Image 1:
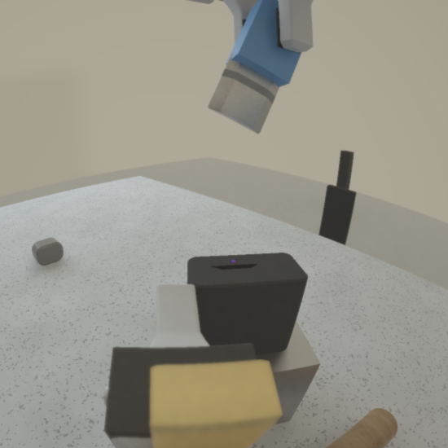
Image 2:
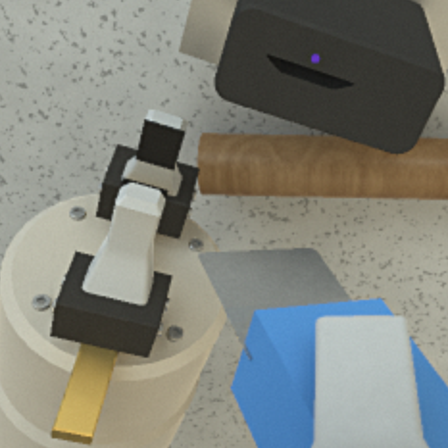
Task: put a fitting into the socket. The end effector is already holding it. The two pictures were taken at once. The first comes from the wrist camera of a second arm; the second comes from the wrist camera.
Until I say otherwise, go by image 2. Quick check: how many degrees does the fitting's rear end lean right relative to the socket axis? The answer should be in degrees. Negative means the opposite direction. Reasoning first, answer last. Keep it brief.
Leading end at (256, 256)
20 mm back along its center line: (306, 340)
If it were straight, that would be at (243, 348)
The difference has a component of 61.5 px right
At about 7.01 px/mm, that's 61.5 / 7.01 = 8.8 mm
Its rear end leans asin(8.8 / 20) = 26° that way, so its leading end points left
Answer: 26
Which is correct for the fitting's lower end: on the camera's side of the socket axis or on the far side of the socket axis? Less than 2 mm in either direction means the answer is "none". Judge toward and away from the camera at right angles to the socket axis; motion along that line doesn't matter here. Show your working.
Image 2: leading end at (256, 256), socket at (309, 75)
Image 1: leading end at (235, 120), socket at (235, 266)
Let g be the gap along the axis, d the offset away from image 2's camera, and s the offset to the right in image 2
s ≈ -6.7 mm
In image 2 it looks 30.1 mm out along the axis: 0.43 g + 0.9 d + 0.04 s = 30.1
In image 1 it looks 49.6 mm out along the axis: 0.87 g - 0.43 d + 0.25 s = 49.6
Solving: g = 61.2 mm, d = 4.5 mm
Answer: Far side
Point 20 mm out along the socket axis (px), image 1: (239, 224)
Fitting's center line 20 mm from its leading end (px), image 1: (256, 73)
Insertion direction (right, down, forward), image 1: [0.02, 0.90, 0.43]
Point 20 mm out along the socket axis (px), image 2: (306, 116)
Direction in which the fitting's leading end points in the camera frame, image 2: [-0.44, -0.55, 0.71]
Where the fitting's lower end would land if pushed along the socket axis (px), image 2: (279, 88)
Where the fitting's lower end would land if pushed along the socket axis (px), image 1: (226, 274)
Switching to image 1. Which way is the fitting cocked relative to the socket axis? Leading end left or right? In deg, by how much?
22° left
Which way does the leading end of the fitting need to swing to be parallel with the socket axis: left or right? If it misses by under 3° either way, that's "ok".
Right
